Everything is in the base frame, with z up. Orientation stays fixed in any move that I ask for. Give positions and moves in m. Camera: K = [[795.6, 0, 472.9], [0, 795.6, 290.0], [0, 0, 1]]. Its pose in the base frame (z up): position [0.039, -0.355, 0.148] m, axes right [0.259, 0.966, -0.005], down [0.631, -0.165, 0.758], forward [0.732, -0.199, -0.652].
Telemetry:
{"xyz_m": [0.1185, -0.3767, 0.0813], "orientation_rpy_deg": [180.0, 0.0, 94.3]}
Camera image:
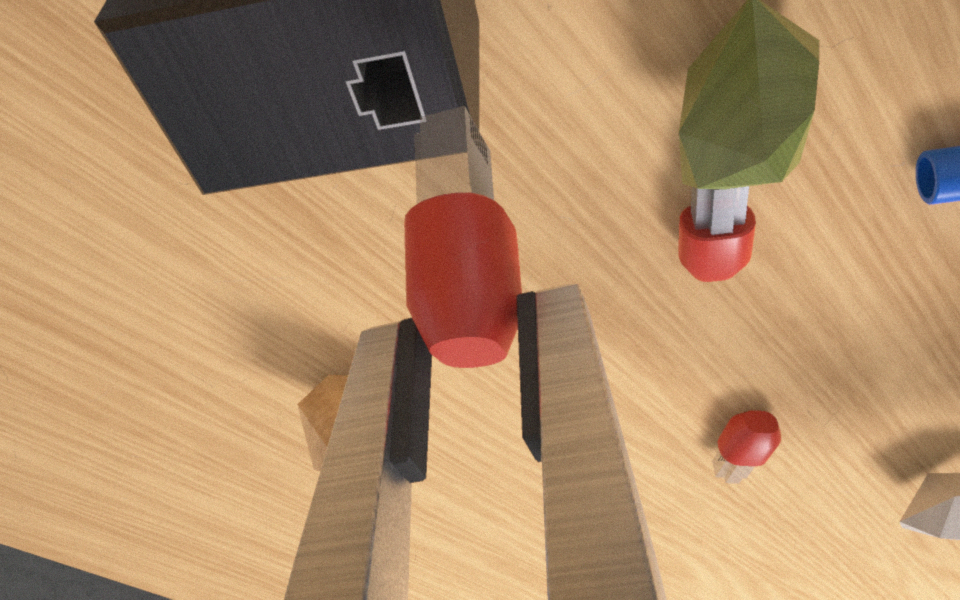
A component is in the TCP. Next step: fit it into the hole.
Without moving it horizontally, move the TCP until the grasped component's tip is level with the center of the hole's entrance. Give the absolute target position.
[0.1185, -0.3767, 0.0682]
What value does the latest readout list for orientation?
[180.0, 0.0, 94.3]
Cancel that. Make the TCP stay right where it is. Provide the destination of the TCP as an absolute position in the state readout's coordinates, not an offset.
[0.1185, -0.3767, 0.0813]
